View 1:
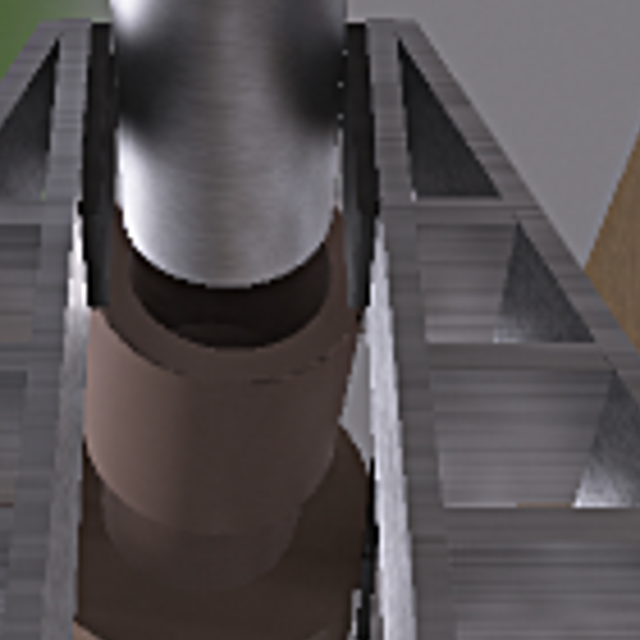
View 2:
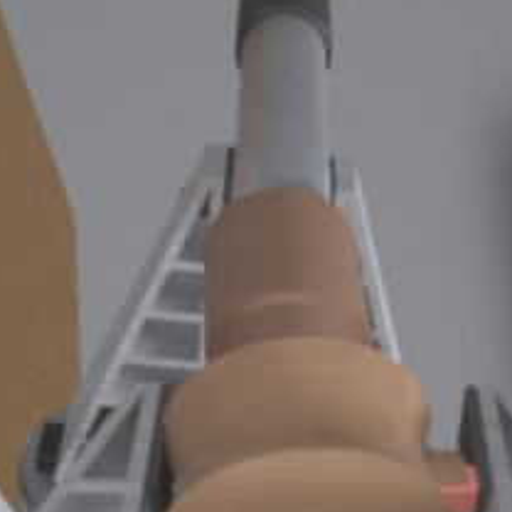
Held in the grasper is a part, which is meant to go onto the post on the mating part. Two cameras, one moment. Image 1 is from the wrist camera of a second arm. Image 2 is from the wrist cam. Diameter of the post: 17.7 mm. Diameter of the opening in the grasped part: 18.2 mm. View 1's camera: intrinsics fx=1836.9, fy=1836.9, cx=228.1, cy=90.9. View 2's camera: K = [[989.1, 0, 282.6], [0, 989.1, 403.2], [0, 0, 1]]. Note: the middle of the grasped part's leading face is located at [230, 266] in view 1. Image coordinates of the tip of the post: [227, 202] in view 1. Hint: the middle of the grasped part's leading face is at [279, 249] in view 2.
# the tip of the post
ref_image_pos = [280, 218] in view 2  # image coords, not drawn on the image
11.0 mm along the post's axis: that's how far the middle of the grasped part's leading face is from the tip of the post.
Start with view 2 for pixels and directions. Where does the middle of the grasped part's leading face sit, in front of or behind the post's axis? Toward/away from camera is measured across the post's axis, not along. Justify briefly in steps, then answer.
Leading end at [279, 249], post at [280, 218]
Gap along the axis ≈ 11.0 mm
Pushed straight on, it lands at [280, 209]
Its miss has a component of 9.1 px toward the viewer
Scale that way ≈ 4.67 px/mm
Offset = 9.1 / 4.67 = 1.9 mm
=> in front
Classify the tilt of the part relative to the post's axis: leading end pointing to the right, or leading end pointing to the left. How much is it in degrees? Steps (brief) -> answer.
Leading end at [279, 249]
50 mm back along its center line: [301, 488]
If it were straight, that would be at [274, 489]
The difference has a component of 26.9 px to the right
At about 7.55 px/mm, that's 26.9 / 7.55 = 3.6 mm
Its back end leans asin(3.6 / 50) = 4° that way, so its leading end points to the left
=> 4 degrees left
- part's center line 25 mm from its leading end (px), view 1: [210, 421]
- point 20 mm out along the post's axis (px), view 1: [226, 343]
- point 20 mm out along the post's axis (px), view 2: [279, 294]
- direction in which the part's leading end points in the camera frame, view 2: [-0.06, -0.74, 0.67]
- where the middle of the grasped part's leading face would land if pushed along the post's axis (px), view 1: [230, 185]
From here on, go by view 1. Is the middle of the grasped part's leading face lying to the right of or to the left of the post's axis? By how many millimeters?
0.3 mm right
